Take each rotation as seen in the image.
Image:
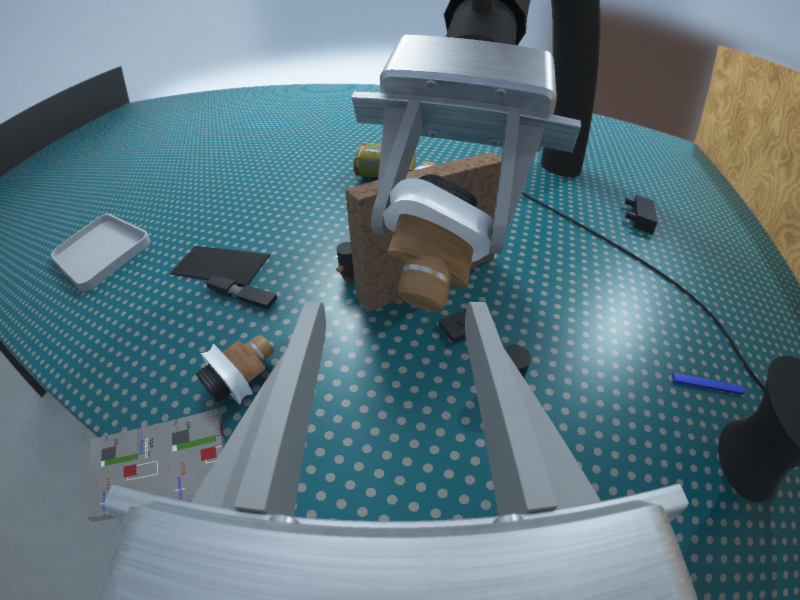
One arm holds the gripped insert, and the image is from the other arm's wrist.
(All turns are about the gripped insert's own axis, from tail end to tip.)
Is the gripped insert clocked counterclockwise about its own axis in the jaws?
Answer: No
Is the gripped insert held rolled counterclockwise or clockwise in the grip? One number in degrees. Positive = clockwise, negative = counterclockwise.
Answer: 31
